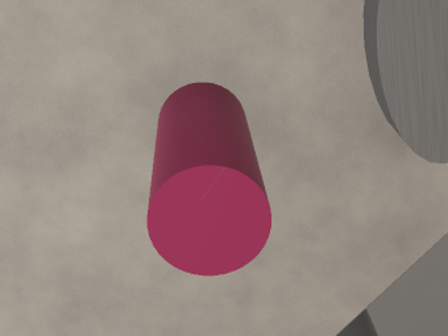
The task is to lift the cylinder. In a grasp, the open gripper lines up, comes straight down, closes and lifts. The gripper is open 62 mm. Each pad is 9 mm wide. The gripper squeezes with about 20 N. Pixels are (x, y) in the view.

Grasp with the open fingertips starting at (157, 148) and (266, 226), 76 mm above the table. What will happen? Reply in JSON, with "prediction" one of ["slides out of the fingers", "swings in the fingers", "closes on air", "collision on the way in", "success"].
{"prediction": "success"}
